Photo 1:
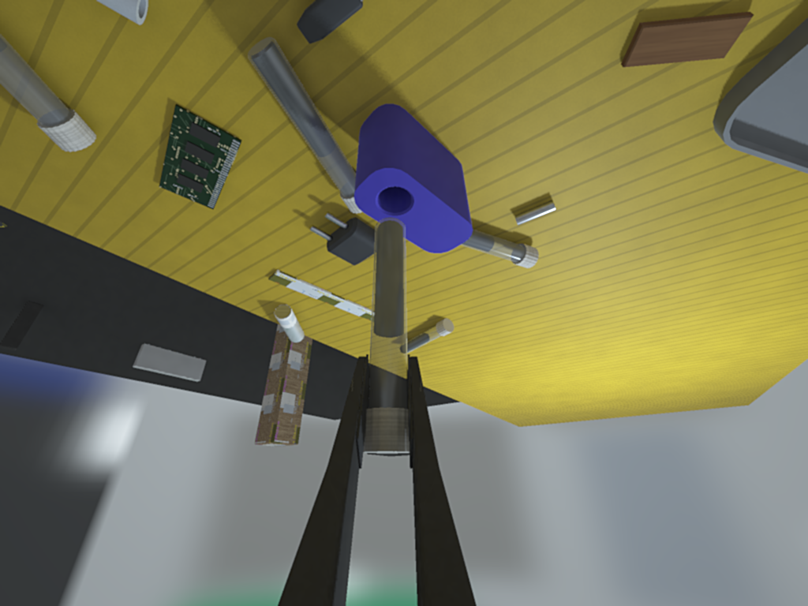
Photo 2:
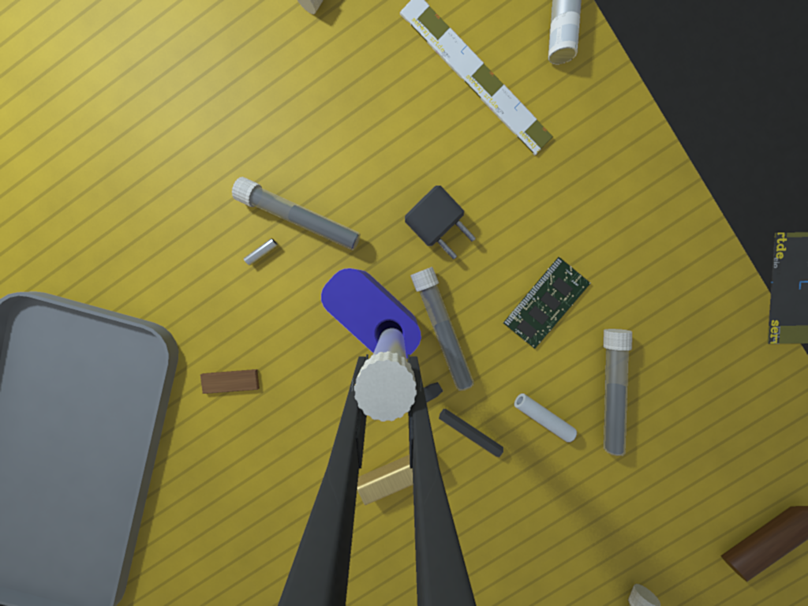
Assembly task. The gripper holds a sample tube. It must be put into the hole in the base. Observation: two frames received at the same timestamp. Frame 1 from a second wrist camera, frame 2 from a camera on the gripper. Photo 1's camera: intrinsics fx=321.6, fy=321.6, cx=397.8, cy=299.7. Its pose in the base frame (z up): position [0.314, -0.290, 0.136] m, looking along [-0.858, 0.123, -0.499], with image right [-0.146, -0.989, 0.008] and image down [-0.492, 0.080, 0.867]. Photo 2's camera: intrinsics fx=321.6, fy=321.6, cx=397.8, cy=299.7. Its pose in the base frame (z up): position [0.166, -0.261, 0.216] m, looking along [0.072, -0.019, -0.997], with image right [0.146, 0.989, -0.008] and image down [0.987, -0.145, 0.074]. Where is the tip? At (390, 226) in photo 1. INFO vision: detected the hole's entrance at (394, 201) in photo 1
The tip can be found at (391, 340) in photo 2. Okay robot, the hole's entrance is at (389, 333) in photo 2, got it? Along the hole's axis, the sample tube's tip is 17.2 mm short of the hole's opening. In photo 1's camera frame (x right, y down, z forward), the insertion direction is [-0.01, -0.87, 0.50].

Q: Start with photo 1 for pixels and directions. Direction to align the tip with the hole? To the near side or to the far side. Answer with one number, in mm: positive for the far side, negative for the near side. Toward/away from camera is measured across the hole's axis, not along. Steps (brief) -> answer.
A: Tip at (390, 226), hole at (394, 201)
Gap along the axis ≈ 17.2 mm
Pushed straight in, it lands at (390, 200)
Its miss has a component of 1.2 px to the near side
Scale that way ≈ 1.55 px/mm
Offset = 1.2 / 1.55 = 0.8 mm
Final answer: 0.8
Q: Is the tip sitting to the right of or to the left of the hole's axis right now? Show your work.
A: Tip at (390, 226), hole at (394, 201)
Gap along the axis ≈ 17.2 mm
Pushed straight in, it lands at (390, 200)
Its miss has a component of 4.3 px left
Scale that way ≈ 2.02 px/mm
Offset = 4.3 / 2.02 = 2.1 mm
Final answer: Left
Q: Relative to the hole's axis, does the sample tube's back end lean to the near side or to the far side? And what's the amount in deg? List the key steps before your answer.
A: If it were straight, the sample tube would be seen about 47° from end-on
It's seen about 50° from end-on
Its back end leans 50 - 47 = 3° to the far side, so its tip points to the near side
Final answer: Far side, 3°
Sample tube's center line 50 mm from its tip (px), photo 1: (389, 326)
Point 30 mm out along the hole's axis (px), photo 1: (394, 249)
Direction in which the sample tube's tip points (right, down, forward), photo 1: [0.00, -0.89, 0.45]
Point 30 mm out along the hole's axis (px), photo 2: (387, 343)
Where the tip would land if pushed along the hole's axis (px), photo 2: (392, 335)
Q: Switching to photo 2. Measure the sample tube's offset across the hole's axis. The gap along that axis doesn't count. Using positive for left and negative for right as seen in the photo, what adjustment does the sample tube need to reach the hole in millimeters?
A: +2.1 mm
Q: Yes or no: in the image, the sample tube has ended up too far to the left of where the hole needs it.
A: No
